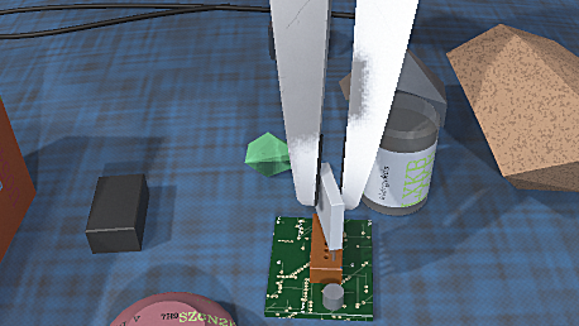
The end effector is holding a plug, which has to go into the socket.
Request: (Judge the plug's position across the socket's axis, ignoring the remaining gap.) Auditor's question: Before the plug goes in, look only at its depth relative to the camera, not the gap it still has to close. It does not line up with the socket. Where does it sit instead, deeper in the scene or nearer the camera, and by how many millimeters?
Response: Nearer the camera, 9.1 mm
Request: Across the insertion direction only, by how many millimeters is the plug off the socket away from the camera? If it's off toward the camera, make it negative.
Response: -9.1 mm
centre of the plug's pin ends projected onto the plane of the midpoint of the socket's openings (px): (327, 257)
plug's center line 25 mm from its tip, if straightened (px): (329, 193)
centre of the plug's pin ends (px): (327, 242)
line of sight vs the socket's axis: 43°
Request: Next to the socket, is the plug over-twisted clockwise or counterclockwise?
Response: counterclockwise
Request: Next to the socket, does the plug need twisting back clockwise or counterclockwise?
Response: clockwise
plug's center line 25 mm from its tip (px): (329, 193)
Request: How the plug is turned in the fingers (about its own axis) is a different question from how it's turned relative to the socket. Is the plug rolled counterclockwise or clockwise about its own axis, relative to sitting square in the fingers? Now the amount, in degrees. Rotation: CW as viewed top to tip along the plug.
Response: counterclockwise, 20°
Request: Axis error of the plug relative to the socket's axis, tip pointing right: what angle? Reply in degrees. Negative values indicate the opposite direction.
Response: 0
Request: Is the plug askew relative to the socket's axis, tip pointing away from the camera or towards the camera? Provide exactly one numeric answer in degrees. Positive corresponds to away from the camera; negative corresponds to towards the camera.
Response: 0
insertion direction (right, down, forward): [0.02, 0.63, 0.78]
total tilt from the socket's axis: 0°
